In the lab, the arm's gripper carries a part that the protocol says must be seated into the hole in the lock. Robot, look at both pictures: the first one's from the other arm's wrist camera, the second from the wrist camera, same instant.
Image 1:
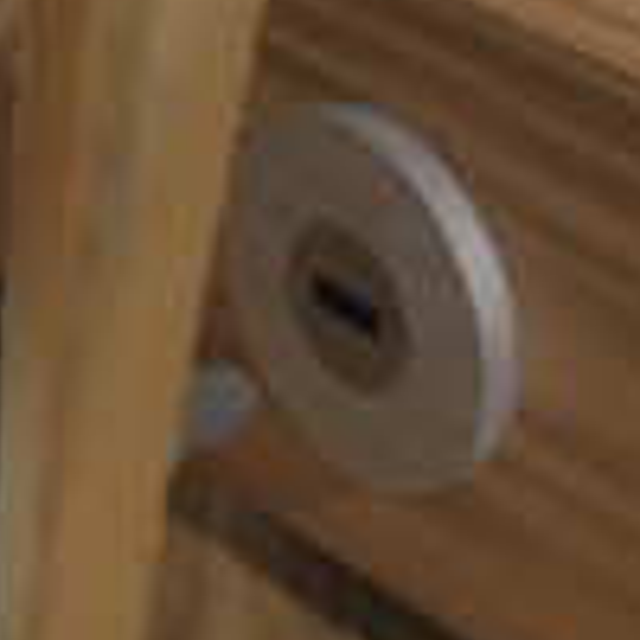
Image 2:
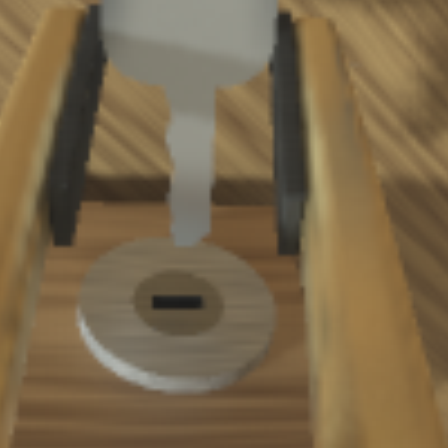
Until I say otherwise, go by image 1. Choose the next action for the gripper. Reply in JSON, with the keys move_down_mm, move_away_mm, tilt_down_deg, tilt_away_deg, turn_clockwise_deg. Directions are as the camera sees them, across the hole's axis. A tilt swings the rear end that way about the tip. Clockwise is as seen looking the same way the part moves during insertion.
{"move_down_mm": -2.4, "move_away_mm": -1.8, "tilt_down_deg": -3, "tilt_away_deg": 6, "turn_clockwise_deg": -9}
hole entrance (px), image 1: (347,307)
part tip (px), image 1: (243,390)
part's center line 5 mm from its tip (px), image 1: (192,417)
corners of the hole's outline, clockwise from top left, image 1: (313,271), (382,311), (381,344), (313,304)
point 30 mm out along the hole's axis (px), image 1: (2,459)
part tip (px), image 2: (183,240)
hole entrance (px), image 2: (178,303)
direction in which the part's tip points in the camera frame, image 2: [-0.04, 0.81, 0.58]
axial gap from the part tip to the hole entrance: 9.7 mm
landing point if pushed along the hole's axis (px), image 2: (175,288)
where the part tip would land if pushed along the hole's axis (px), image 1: (347,344)
